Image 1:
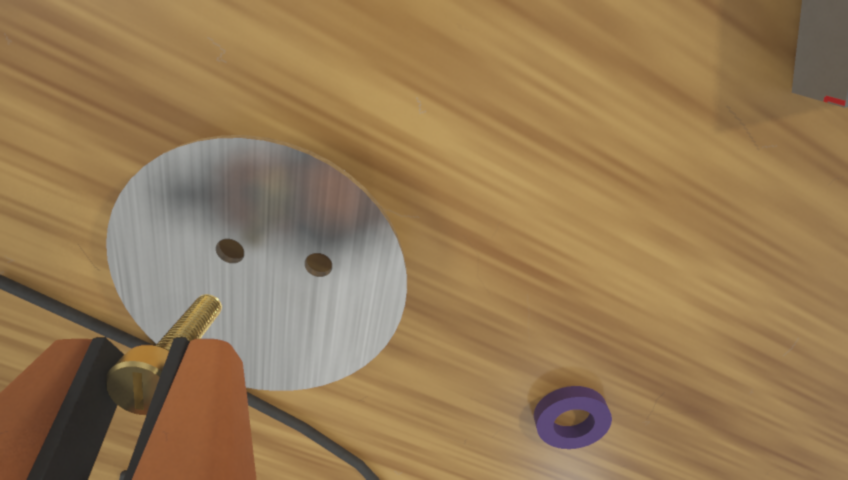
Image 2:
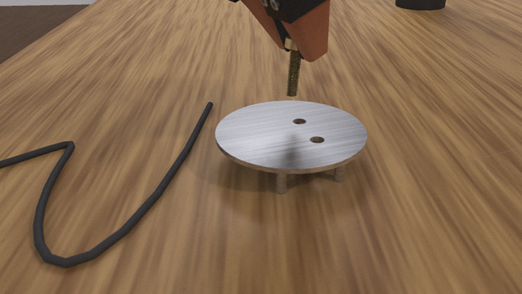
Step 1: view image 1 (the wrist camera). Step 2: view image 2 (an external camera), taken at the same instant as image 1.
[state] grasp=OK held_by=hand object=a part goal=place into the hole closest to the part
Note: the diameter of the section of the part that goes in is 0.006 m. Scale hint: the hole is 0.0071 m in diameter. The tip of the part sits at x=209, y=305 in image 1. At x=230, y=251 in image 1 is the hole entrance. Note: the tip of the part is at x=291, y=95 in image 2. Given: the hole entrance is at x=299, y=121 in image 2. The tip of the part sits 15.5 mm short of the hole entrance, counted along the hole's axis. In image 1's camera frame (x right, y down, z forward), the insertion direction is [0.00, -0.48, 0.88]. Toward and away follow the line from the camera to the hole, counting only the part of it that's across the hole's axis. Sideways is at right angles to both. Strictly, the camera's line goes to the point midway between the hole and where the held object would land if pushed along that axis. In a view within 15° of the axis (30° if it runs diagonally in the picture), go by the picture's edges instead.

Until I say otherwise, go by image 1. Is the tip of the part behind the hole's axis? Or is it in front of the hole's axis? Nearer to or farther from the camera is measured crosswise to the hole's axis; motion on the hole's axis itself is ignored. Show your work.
Image 1: leading end at x=209, y=305, hole at x=230, y=251
Image 2: leading end at x=291, y=95, hole at x=299, y=121
Let g be the gap along the axis, d the offset away from image 1's camera, and s the offset to the right in image 1
s ≈ 3.0 mm
In image 1 it looks 12.4 mm out along the axis: 0.58 g + 0.81 d - 0.02 s = 12.4
In image 2 it looks 12.8 mm out along the axis: 0.9 g + 0.03 d - 0.43 s = 12.8
Solving: g = 15.5 mm, d = 4.3 mm
Answer: behind

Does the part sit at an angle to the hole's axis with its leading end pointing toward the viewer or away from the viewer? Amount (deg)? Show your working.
If it were straight, the part would be seen about 42° from end-on
It's seen about 37° from end-on
Its tail end leans 42 - 37 = 5° toward the viewer, so its leading end points away from the viewer
Answer: 5 deg away

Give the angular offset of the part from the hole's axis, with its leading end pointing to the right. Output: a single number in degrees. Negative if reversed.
4

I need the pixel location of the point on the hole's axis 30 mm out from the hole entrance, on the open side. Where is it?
x=175, y=326

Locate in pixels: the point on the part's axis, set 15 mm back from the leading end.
x=177, y=343

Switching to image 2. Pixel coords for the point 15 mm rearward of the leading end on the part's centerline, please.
x=294, y=66

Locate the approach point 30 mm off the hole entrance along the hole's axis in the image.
x=301, y=65

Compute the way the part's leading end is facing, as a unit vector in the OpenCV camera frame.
[-0.08, 0.90, 0.43]

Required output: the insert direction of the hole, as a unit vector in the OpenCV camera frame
[0.01, 0.88, 0.47]

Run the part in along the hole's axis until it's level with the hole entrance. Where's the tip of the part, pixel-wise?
x=290, y=123

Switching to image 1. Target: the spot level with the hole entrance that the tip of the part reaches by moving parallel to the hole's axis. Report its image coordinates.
x=233, y=269
